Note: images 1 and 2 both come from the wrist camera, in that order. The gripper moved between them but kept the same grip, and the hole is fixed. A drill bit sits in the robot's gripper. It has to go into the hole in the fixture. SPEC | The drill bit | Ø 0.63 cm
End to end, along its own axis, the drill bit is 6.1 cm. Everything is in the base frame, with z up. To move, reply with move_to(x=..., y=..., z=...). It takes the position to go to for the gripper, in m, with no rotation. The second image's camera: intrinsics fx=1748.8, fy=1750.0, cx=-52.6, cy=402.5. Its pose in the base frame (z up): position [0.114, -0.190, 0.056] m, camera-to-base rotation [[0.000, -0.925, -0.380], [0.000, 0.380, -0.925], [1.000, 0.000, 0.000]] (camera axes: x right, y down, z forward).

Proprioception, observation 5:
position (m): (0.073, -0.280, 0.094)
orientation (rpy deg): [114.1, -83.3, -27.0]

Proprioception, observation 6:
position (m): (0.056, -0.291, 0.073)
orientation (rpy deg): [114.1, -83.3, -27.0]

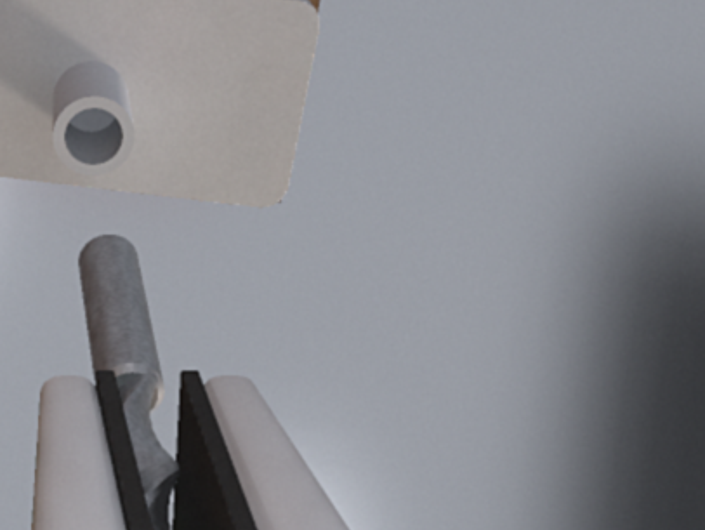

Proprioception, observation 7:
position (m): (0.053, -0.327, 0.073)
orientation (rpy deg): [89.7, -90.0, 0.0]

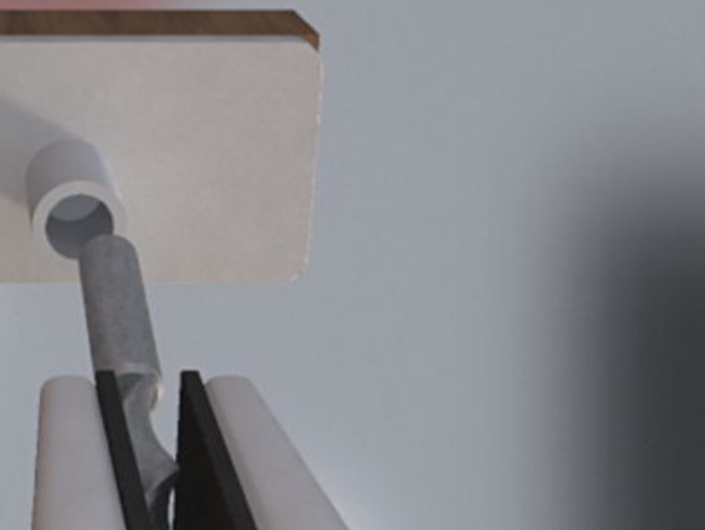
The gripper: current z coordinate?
0.073 m

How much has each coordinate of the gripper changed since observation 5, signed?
(-0.020, -0.047, -0.021)

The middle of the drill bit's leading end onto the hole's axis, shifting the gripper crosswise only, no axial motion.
move_to(x=0.055, y=-0.327, z=0.070)

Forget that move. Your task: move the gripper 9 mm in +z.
move_to(x=0.053, y=-0.327, z=0.082)
